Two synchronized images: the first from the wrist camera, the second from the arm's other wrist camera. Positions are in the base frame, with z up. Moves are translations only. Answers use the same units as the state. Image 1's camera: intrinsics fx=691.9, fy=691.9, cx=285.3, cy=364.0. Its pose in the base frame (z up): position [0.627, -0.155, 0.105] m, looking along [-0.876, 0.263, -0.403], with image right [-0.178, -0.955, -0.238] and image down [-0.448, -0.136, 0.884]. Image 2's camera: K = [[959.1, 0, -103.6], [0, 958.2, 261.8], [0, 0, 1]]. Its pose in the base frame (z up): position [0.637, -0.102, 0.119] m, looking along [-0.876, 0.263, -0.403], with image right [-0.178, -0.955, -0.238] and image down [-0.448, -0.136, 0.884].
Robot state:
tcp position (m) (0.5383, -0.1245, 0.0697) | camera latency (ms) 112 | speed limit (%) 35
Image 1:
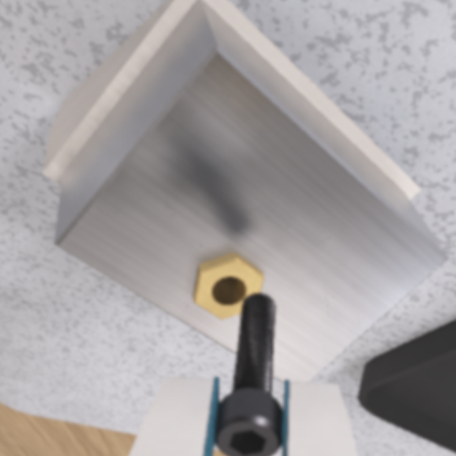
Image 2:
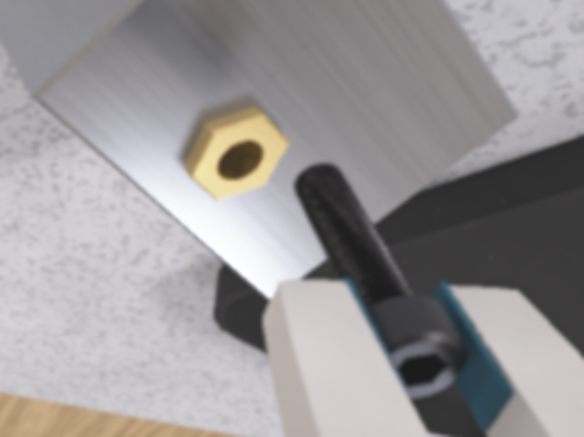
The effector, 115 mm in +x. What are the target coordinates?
(0.6533, -0.1245, 0.0697)
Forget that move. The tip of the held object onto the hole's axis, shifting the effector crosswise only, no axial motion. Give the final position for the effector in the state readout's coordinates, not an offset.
(0.5358, -0.1207, 0.0728)
